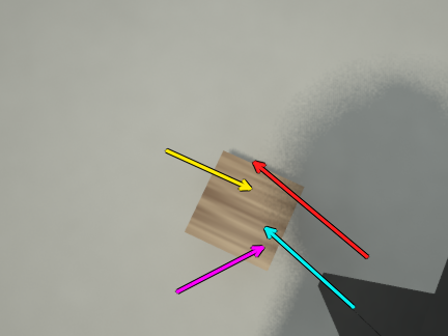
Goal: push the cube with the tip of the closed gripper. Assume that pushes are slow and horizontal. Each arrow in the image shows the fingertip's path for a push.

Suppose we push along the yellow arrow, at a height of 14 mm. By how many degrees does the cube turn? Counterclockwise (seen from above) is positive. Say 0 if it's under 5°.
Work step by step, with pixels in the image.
The push goes from [167, 150] to [249, 188].
In the image, it goes mostly right.
The center of mass is at [246, 210].
The push's line passes above the center of mass.
Pushing right, above the center of mass, turns it clockwise.
Answer: -22
